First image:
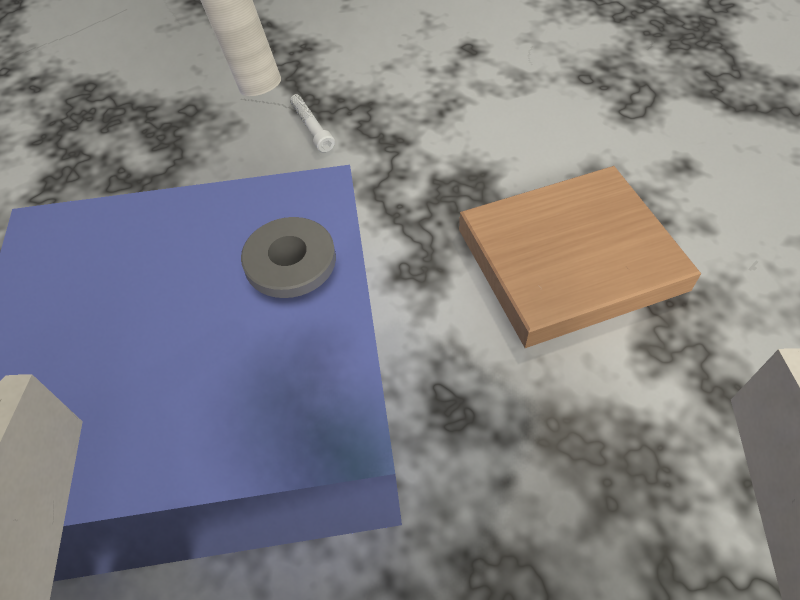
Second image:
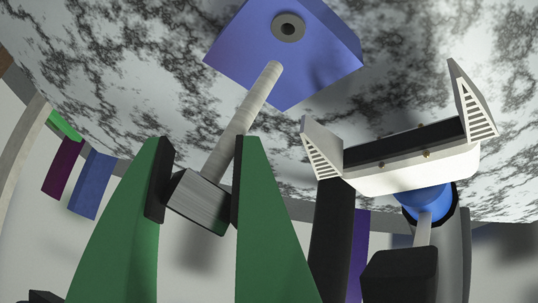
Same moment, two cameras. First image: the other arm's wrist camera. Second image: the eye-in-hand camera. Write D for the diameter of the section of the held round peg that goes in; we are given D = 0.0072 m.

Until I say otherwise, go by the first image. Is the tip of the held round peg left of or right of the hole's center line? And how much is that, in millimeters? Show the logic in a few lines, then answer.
Tip at (260, 84), hole at (287, 250)
Gap along the axis ≈ 39.3 mm
Pushed straight in, it lands at (300, 239)
Its miss has a component of 15.6 px right
Scale that way ≈ 4.72 px/mm
Offset = 15.6 / 4.72 = 3.3 mm
Answer: 3.3 mm right
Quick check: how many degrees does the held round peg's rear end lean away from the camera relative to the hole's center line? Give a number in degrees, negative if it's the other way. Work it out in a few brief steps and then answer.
If it were straight, the held round peg would be seen about 55° from end-on
It's seen about 65° from end-on
Its rear end leans 65 - 55 = 10° away from the camera, so its tip points towards the camera
Answer: 10
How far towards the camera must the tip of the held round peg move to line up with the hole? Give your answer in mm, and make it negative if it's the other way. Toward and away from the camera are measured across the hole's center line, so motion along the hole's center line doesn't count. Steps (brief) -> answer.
The first image: tip at (260, 84), hole at (287, 250)
The second image: tip at (275, 66), hole at (287, 29)
Let g be the gap along the axis, d the offset away from the first image's camera, and s the offset to the right in the first image
s ≈ 3.3 mm
In the first image it looks 27.3 mm out along the axis: 0.65 g + 0.76 d - 0.01 s = 27.3
In the second image it looks -0.9 mm across the axis (right is positive): -0.94 d + 0.34 s = -0.9
Solving: g = 39.5 mm, d = 2.2 mm
Answer: 2.2
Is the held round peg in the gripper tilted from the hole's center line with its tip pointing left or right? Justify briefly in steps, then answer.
Tip at (260, 84)
10 mm back along its center line: (236, 24)
If it were straight, that would be at (245, 28)
The difference has a component of 7.9 px left
At about 6.64 px/mm, that's 7.9 / 6.64 = 1.2 mm
Its rear end leans asin(1.2 / 10) = 7° that way, so its tip points right
Answer: Right
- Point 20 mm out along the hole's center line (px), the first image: (267, 182)
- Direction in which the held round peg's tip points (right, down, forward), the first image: [0.20, 0.66, 0.72]
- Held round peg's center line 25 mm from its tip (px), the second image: (249, 108)
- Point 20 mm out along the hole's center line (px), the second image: (282, 48)
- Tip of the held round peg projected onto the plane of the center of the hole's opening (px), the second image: (287, 23)
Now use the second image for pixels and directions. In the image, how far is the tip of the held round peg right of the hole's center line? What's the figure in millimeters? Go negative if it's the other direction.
-0.9
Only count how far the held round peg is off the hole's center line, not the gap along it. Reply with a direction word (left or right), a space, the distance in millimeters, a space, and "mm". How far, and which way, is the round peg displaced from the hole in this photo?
left 0.9 mm
